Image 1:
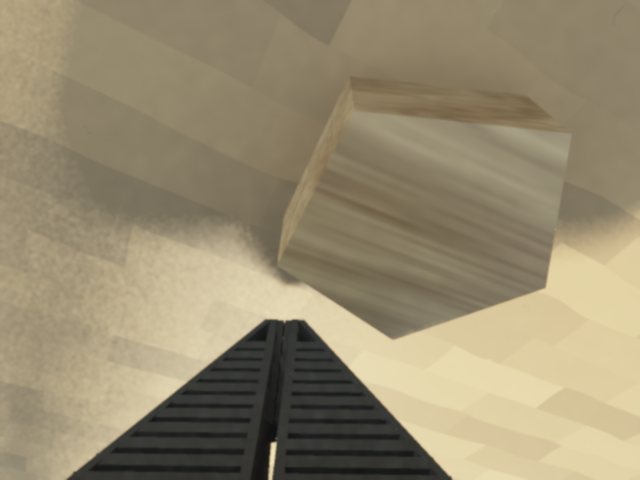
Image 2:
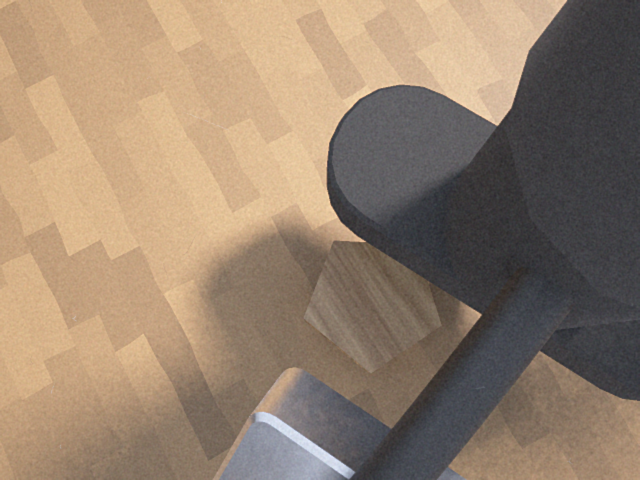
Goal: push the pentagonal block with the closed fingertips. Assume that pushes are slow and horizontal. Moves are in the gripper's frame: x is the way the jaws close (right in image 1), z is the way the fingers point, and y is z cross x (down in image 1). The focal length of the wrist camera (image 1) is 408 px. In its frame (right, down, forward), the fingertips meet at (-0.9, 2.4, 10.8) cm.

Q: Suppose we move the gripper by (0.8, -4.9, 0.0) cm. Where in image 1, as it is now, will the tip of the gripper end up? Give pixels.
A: (315, 164)

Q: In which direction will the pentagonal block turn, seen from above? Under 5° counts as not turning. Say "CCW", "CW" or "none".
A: CW
